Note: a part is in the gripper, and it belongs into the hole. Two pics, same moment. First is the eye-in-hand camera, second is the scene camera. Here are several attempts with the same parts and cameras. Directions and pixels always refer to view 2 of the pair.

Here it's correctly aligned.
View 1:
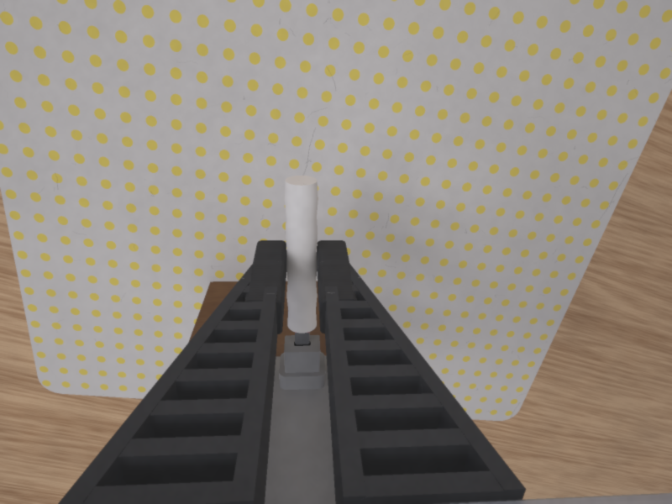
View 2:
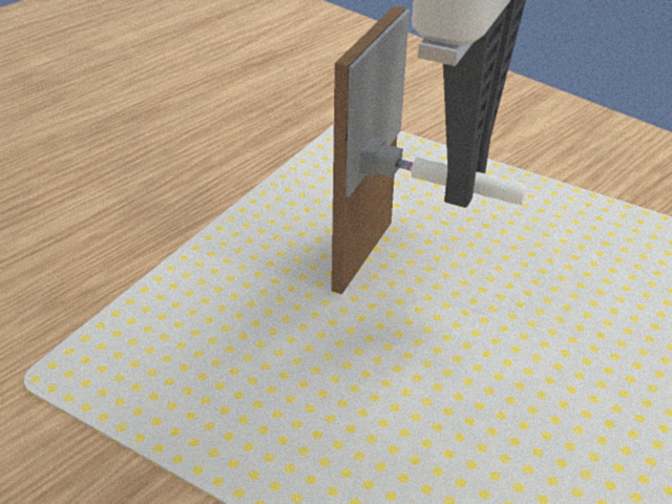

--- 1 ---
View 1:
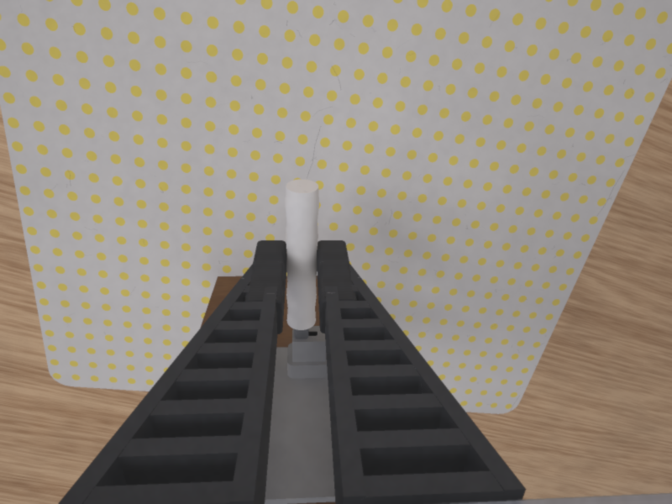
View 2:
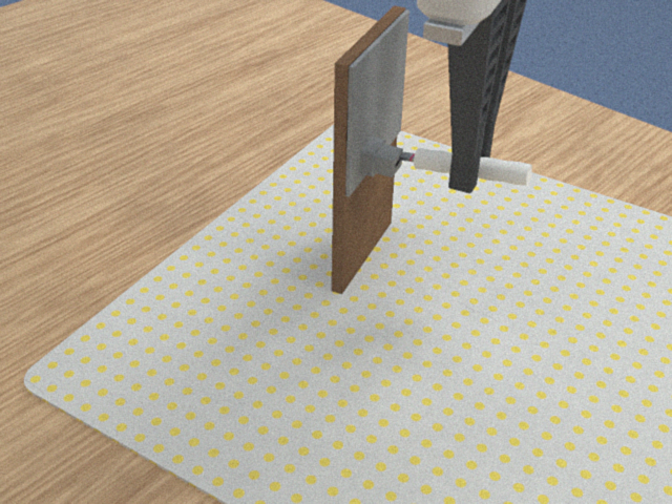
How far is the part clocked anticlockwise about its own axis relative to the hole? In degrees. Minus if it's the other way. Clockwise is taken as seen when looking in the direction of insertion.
0.0
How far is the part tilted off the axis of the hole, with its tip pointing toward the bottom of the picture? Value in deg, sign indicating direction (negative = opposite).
5.0
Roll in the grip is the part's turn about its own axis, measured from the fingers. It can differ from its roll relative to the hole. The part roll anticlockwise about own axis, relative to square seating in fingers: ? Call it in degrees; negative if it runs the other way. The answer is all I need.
0.0
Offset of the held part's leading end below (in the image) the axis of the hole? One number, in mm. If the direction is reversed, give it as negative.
-4
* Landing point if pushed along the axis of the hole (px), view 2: [400, 155]
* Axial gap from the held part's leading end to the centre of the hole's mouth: 0 mm

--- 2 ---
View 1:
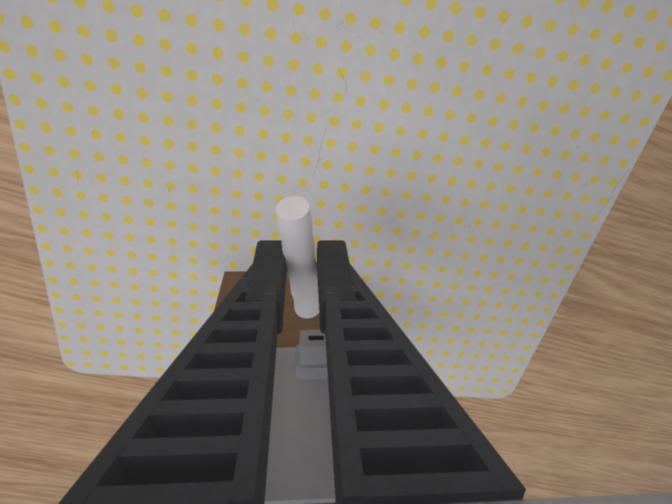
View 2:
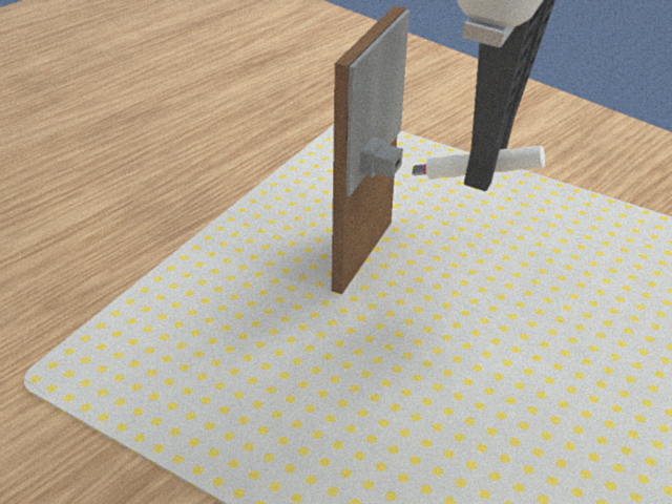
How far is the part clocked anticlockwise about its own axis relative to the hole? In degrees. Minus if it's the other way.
20.5
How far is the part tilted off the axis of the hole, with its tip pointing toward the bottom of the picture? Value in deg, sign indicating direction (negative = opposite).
19.1
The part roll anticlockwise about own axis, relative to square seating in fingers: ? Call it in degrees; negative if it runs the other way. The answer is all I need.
21.3
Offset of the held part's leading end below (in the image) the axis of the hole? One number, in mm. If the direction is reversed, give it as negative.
2
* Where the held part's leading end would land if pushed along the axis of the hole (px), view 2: [399, 167]
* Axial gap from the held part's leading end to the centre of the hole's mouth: 7 mm

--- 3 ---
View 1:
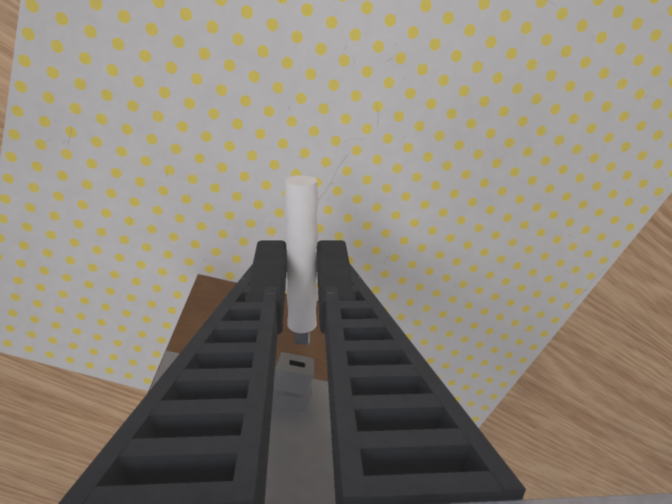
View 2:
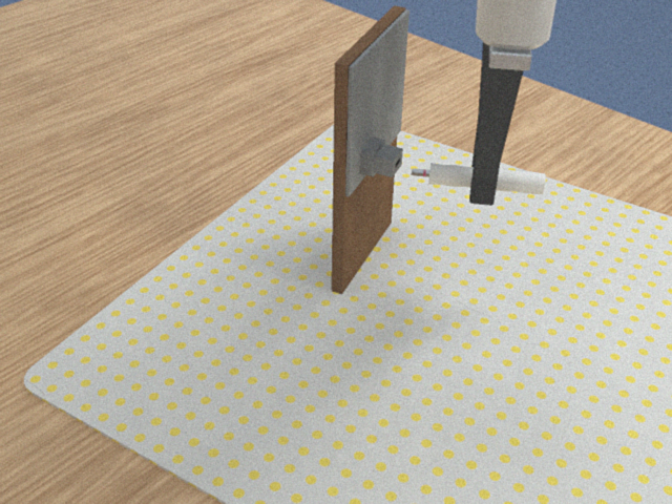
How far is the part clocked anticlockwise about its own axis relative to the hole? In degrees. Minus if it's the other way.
-13.1
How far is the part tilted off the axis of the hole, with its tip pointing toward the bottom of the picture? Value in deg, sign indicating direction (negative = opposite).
9.0
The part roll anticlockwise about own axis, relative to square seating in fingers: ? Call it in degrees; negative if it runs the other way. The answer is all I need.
-13.1
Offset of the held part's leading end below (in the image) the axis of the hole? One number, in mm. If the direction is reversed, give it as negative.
2
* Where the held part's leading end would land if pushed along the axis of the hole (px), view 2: [397, 168]
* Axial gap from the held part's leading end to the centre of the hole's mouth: 7 mm
